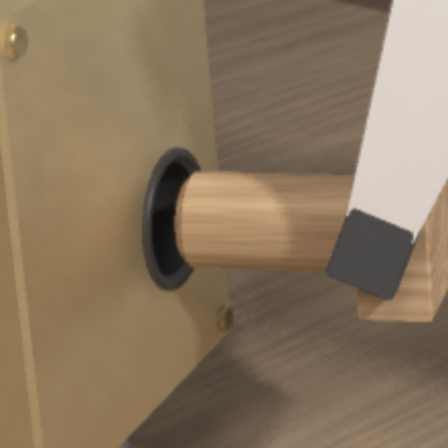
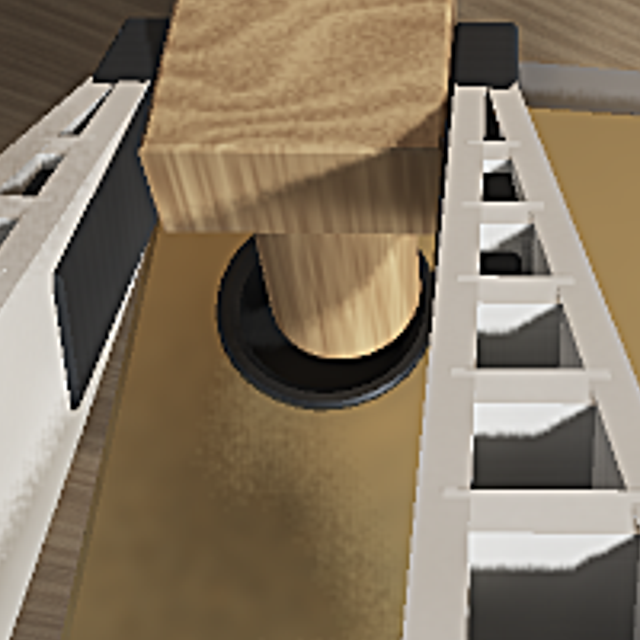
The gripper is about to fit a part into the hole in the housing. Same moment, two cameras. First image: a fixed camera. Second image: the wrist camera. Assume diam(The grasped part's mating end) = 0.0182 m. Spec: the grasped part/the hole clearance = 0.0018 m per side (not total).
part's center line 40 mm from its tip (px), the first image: [391, 224]
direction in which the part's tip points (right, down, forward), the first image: [-0.99, -0.01, 0.15]
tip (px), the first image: [187, 219]

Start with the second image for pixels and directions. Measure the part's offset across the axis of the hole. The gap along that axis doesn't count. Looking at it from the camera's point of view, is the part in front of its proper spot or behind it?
front

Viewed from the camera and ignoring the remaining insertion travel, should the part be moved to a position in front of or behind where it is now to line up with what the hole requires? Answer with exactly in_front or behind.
behind
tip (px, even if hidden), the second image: [346, 295]

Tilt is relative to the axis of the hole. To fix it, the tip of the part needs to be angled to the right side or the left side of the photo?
It needs to be angled to the left side.
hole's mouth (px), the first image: [178, 219]
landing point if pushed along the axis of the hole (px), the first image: [173, 218]

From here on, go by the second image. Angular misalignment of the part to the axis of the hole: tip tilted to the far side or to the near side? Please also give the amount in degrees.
near side, 1°
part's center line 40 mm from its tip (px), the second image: [317, 96]

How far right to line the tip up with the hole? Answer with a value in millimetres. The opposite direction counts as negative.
-2.2
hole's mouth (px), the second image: [328, 299]
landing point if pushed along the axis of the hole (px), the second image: [346, 307]
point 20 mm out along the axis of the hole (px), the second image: [332, 213]
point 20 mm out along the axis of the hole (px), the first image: [275, 224]
